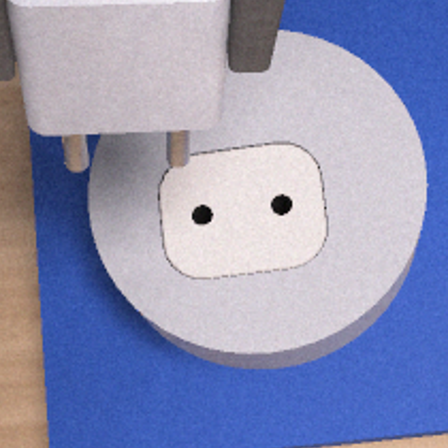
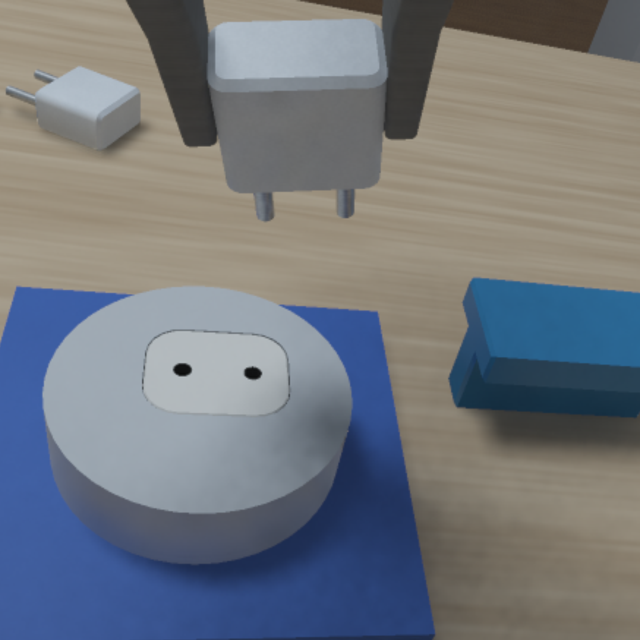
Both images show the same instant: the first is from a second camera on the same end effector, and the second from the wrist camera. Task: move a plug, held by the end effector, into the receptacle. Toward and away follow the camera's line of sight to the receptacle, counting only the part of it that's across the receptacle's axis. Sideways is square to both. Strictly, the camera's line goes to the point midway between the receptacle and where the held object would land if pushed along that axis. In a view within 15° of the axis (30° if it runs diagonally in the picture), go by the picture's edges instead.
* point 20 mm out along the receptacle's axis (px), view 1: x=233, y=181
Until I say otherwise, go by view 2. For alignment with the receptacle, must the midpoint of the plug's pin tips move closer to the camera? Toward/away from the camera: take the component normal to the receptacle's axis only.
yes
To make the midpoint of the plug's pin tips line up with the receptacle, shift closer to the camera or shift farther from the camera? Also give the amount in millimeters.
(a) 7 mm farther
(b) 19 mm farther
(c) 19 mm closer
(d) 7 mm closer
d
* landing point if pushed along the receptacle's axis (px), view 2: x=280, y=361
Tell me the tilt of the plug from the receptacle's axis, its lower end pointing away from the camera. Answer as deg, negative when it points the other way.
+18
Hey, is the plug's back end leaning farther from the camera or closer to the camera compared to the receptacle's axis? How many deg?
closer, 18°
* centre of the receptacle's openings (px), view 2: x=218, y=371
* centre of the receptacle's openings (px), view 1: x=241, y=210
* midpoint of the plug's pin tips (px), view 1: x=127, y=162
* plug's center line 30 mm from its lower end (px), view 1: x=121, y=47
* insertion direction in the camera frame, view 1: [0.12, 0.19, 0.97]
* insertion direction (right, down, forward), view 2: [-0.20, 0.70, 0.69]
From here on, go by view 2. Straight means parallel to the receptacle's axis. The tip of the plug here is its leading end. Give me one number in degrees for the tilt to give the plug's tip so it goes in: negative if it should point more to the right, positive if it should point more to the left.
+9°
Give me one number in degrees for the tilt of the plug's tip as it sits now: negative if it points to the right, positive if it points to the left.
-9°
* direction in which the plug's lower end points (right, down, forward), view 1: [-0.04, 0.47, 0.88]
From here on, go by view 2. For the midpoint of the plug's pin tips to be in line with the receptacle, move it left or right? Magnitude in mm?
left, 17 mm
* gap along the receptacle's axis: 51 mm
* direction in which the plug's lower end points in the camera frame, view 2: [-0.04, 0.47, 0.88]
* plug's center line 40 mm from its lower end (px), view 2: x=298, y=86
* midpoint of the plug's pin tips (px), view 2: x=305, y=213
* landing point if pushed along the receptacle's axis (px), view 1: x=171, y=239
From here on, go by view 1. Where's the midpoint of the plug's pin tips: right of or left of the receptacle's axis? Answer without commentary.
left
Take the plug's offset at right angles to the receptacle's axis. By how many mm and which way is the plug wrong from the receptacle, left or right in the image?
18 mm left
